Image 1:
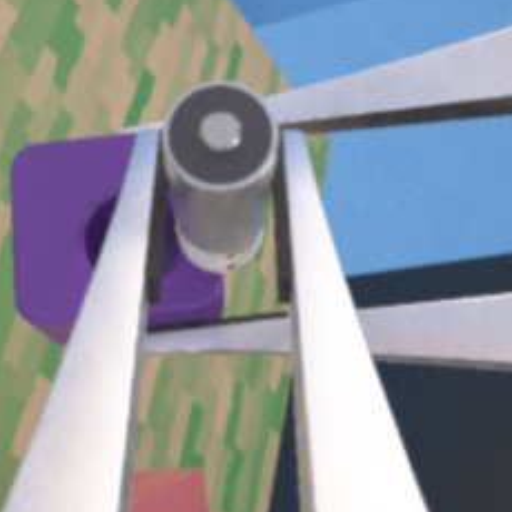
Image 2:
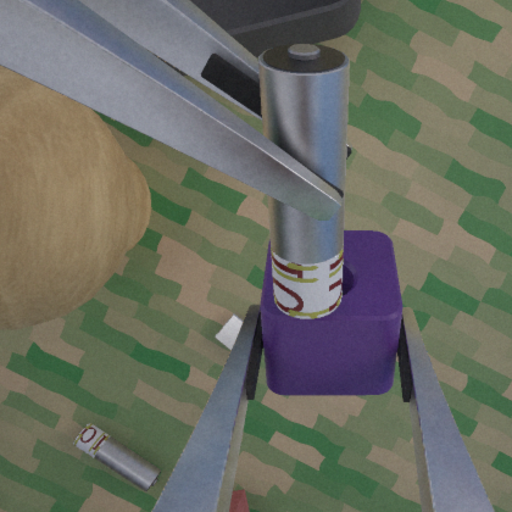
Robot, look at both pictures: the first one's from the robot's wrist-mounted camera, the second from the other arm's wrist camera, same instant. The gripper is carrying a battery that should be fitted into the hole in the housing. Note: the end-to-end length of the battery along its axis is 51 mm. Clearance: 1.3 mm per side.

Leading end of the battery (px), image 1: (220, 230)
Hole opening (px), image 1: (132, 237)
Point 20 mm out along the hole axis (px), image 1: (119, 207)
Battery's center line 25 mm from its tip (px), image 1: (220, 189)
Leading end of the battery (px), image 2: (308, 297)
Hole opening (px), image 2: (319, 276)
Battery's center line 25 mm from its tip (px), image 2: (306, 195)
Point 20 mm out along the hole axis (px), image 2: (319, 204)
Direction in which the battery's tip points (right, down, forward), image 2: [-0.04, 0.77, 0.64]
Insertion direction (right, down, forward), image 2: [-0.04, 0.78, 0.62]
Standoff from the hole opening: 6.3 mm
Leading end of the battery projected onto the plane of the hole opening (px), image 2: (308, 318)
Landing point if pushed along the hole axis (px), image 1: (221, 239)
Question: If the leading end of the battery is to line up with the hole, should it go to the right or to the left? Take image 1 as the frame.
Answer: Left
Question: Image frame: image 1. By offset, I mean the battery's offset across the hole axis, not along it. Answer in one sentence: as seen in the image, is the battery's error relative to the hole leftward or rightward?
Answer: Its error is rightward.
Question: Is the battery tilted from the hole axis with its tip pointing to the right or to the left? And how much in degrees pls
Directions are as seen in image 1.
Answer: 1 degree left
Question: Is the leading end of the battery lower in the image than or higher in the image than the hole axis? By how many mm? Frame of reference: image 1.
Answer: 0.4 mm lower
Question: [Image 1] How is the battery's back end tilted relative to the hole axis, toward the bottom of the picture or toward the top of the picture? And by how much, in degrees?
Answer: 0 degrees
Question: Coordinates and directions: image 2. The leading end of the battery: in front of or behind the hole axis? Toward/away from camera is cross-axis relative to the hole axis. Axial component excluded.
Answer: In front
